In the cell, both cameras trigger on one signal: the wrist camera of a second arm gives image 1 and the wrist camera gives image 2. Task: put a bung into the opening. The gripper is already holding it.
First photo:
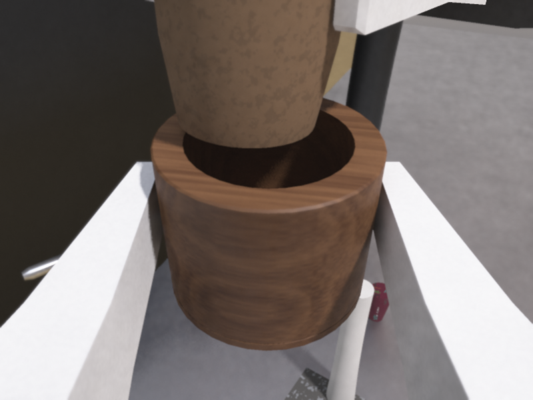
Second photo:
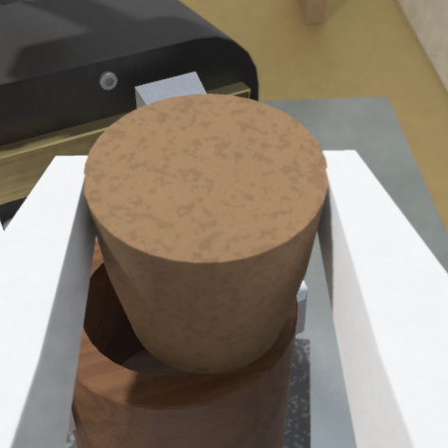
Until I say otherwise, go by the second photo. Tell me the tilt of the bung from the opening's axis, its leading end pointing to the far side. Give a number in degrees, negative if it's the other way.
+6
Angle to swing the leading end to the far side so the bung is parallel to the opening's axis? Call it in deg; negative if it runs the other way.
-6
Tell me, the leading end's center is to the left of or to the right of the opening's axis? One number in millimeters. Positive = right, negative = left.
+6
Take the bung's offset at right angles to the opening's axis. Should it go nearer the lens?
No
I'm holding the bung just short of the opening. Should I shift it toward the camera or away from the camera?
I should shift it away from the camera.
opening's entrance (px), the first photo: (268, 138)
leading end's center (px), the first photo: (246, 118)
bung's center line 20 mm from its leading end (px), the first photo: (250, 13)
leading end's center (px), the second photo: (207, 304)
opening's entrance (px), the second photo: (172, 298)
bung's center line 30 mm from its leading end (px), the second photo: (205, 181)
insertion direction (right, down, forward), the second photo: [0.02, 0.78, 0.63]
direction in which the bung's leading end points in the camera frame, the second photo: [0.02, 0.71, 0.70]
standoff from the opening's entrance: 2 mm
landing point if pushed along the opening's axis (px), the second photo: (207, 309)
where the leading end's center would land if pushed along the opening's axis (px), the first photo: (247, 124)
